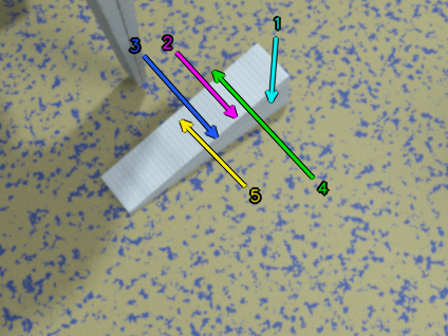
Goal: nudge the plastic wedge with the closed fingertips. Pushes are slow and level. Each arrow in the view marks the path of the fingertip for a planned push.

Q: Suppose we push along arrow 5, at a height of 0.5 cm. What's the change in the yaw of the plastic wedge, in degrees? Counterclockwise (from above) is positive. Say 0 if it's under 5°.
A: -40
